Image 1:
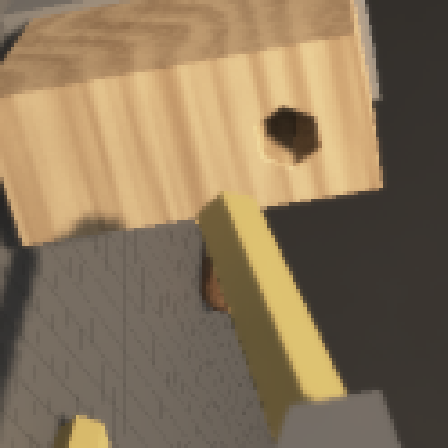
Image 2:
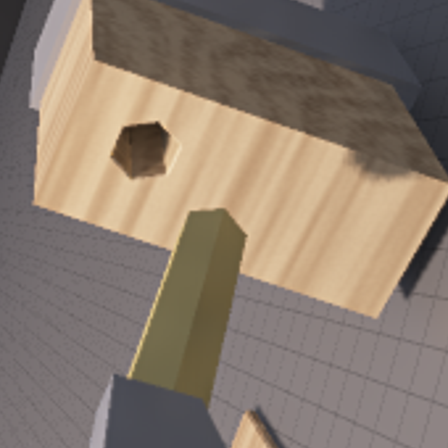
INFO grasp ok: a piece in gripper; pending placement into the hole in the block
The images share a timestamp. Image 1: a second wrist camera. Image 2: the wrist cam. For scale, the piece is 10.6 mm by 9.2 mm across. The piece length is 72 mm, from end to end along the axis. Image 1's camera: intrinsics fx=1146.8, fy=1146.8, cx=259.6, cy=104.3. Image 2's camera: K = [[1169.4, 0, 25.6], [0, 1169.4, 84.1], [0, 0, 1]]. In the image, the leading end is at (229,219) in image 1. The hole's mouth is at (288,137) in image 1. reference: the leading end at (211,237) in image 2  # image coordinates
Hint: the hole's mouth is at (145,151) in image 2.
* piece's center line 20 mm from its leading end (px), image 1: (256,287)
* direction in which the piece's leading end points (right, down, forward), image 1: [-0.21, -0.37, 0.91]
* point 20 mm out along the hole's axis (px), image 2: (152,210)
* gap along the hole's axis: 24.0 mm
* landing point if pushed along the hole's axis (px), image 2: (196,163)
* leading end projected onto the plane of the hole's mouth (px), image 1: (238,151)
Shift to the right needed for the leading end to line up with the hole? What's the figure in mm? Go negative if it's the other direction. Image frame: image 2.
-8.1
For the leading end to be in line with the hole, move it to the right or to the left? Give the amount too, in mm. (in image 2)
8.1 mm left
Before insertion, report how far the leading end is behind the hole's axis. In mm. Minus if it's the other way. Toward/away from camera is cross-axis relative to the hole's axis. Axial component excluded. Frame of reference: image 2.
+3.7
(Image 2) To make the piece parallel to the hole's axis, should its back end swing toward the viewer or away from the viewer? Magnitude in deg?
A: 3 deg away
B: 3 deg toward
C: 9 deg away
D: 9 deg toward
C
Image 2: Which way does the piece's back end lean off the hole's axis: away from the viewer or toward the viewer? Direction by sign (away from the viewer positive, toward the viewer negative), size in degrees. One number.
-9
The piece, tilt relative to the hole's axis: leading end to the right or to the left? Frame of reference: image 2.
right
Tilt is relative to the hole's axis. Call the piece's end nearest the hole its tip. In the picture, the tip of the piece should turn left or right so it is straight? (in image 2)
left
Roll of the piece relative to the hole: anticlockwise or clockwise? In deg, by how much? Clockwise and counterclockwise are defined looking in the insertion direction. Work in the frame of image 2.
2 deg anticlockwise
